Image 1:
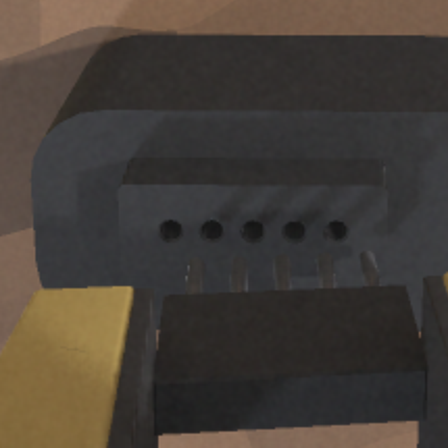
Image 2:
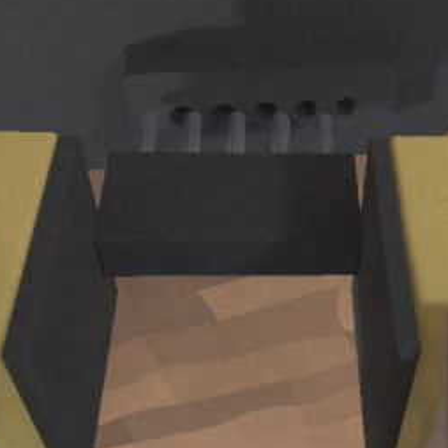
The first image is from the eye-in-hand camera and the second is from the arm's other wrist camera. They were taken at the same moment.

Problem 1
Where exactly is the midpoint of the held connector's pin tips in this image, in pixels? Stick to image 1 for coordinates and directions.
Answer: (282, 261)
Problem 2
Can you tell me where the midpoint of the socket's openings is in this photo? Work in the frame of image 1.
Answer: (253, 231)
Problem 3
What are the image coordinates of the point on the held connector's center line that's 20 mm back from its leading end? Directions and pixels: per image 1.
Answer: (290, 386)
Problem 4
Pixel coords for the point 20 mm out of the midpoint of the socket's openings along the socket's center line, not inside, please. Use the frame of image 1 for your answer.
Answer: (238, 350)
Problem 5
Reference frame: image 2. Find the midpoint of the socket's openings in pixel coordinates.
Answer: (265, 112)
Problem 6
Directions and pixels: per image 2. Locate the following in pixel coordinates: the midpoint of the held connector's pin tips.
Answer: (236, 118)
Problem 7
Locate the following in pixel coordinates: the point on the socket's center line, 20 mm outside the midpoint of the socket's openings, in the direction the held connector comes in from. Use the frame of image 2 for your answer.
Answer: (281, 226)
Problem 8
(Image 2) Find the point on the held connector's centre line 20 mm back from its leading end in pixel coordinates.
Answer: (232, 243)
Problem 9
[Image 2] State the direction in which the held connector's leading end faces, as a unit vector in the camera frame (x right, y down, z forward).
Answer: [-0.06, -0.78, 0.63]
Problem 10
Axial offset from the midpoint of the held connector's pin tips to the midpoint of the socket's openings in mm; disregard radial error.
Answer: 3.3 mm
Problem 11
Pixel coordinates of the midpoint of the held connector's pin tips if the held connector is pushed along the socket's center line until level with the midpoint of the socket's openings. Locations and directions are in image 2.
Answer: (235, 102)
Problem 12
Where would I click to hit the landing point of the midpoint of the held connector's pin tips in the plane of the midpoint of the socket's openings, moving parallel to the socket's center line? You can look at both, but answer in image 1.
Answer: (283, 244)
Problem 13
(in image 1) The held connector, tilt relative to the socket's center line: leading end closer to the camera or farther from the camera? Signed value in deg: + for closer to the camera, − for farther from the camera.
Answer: -2
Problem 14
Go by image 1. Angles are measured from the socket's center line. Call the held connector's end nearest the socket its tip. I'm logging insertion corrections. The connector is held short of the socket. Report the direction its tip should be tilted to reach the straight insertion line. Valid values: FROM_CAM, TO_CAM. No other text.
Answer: TO_CAM
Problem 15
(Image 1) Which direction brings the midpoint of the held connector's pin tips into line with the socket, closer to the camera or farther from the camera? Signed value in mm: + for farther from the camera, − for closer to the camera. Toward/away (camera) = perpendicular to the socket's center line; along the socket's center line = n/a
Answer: -1.5
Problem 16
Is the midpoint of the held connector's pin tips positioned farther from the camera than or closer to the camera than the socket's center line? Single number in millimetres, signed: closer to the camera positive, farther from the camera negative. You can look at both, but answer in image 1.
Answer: -1.5
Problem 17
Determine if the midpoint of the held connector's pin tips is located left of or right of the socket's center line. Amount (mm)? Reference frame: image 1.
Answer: right, 3.8 mm
